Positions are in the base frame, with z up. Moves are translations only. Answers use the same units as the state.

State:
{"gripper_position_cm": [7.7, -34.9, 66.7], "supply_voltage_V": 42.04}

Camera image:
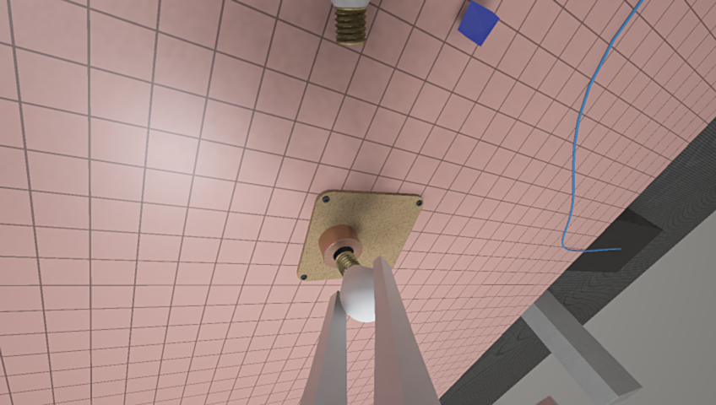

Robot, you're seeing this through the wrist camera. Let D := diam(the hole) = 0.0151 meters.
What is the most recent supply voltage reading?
42.04 V

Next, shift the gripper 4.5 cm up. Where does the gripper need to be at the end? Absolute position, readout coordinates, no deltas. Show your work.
Now at [7.7, -34.9, 66.7]
Move by [0.0, 0.0, 4.5]
x: 7.7 + 0.0 = 7.7
y: -34.9 + 0.0 = -34.9
z: 66.7 + 4.5 = 71.2
Answer: [7.7, -34.9, 71.2]

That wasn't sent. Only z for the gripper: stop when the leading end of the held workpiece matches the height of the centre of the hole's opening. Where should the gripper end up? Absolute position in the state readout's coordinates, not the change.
[7.7, -34.9, 65.8]
